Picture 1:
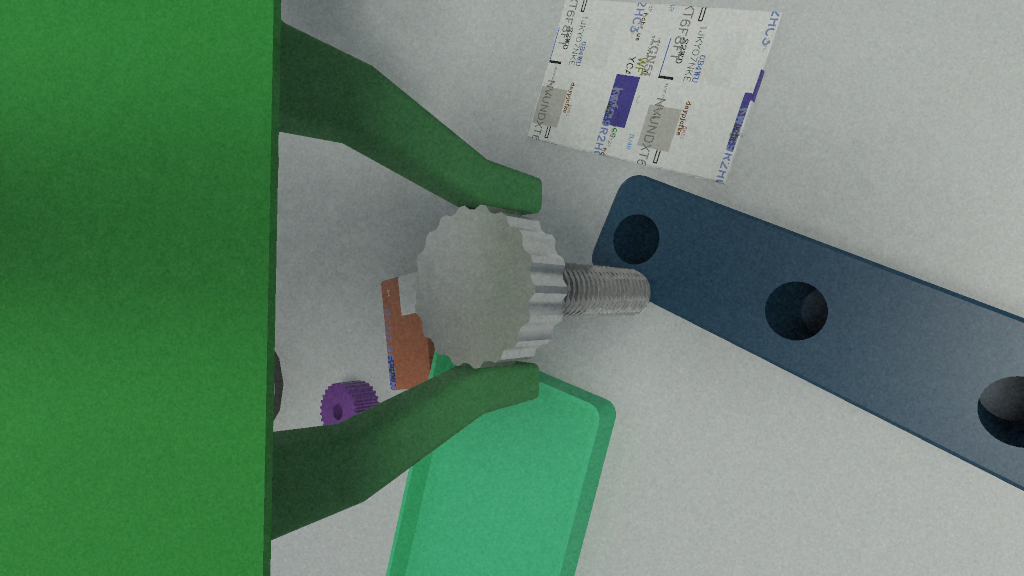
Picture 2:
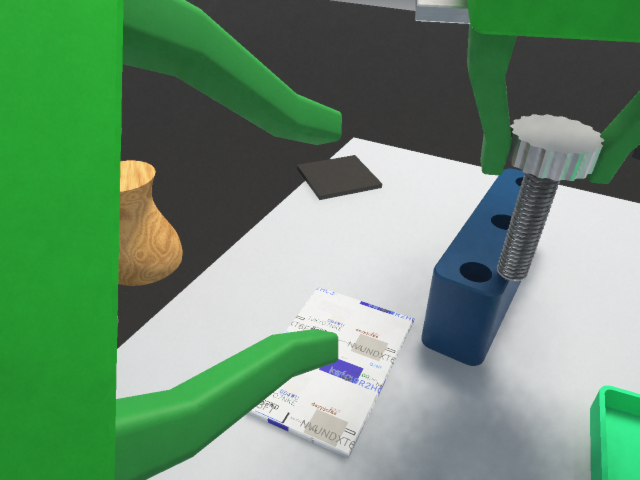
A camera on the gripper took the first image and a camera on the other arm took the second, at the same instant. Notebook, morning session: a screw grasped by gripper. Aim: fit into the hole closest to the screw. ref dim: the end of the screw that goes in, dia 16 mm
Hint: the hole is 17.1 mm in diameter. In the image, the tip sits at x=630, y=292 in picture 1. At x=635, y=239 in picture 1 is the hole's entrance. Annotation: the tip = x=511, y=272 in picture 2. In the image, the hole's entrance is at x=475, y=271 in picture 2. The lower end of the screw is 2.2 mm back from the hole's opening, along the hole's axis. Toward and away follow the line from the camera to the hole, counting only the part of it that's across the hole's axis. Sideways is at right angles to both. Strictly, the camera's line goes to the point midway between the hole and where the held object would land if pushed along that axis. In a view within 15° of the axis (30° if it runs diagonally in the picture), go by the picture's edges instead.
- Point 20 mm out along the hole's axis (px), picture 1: x=607, y=233
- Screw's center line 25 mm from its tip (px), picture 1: x=591, y=290
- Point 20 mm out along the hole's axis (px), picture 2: x=483, y=241
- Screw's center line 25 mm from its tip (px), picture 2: x=523, y=234
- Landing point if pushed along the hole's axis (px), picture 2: x=510, y=275
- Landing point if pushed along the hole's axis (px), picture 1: x=633, y=292

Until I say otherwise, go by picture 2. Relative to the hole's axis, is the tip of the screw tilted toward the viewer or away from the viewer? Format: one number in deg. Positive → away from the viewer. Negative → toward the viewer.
1

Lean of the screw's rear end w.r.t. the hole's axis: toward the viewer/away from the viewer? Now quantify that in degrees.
1 degree toward

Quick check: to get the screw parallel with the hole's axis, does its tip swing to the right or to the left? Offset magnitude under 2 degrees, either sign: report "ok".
ok

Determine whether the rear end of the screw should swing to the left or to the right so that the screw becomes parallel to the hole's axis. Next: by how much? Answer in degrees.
1 degree left

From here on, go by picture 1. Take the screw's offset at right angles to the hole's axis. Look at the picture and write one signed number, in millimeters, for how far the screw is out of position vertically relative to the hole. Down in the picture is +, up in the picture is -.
+18.0 mm

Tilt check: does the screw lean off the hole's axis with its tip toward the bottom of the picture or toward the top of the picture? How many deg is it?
1 degree up

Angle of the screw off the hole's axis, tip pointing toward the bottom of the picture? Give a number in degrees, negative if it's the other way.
-1
